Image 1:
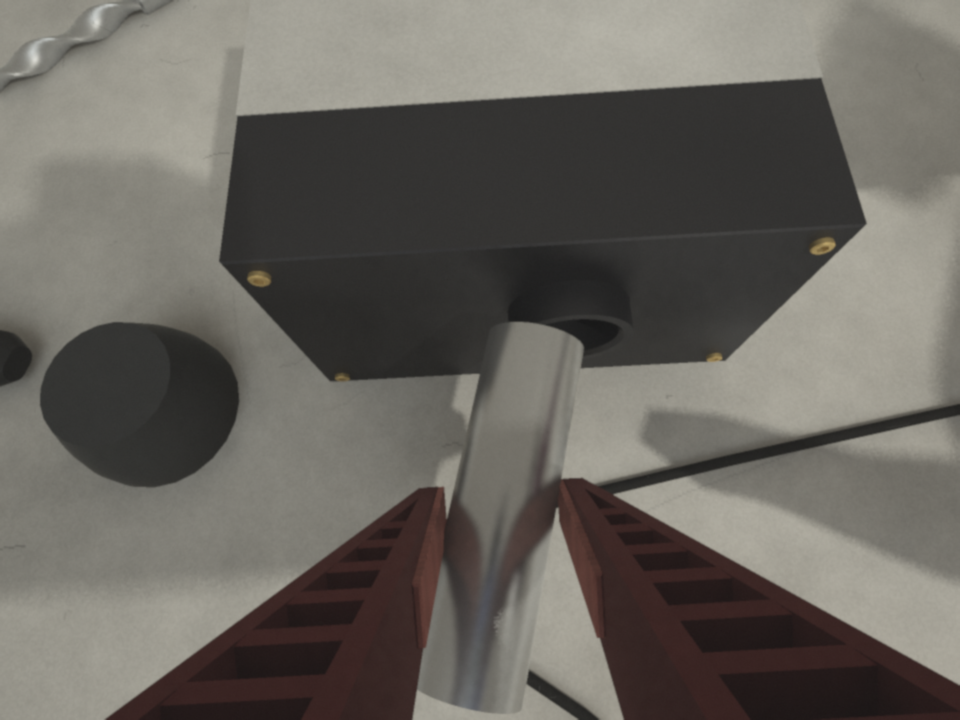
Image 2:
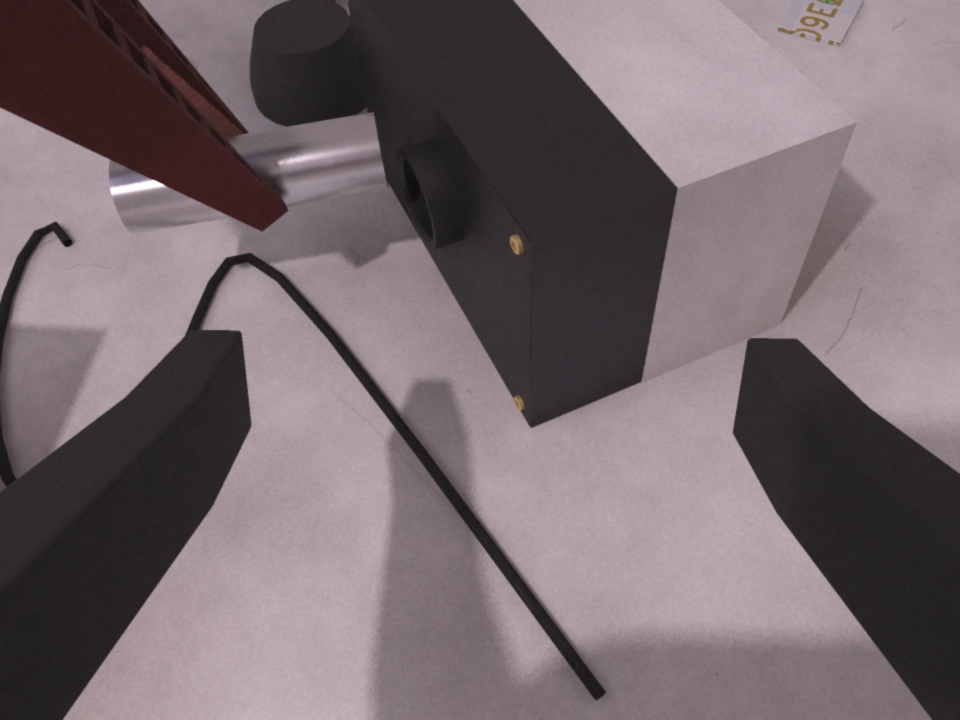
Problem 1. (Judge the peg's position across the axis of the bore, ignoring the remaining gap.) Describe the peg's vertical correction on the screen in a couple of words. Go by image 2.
Move it down
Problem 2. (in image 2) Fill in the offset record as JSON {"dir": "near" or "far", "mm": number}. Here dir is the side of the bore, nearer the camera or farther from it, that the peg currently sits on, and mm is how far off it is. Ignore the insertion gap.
{"dir": "near", "mm": 1.3}
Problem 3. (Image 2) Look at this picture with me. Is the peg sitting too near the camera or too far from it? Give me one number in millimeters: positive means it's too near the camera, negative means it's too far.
+1.3 mm
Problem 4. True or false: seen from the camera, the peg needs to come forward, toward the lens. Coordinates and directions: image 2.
False
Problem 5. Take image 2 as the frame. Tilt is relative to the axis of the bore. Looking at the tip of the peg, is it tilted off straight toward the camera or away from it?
Toward
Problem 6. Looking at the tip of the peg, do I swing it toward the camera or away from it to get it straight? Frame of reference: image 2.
Away
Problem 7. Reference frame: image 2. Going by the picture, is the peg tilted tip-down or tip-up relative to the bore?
tip-down
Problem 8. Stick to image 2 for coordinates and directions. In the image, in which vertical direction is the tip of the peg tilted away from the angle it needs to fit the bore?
Down
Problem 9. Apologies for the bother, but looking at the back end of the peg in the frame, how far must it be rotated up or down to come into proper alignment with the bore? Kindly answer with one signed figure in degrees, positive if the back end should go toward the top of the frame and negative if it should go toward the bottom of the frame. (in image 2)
-9°
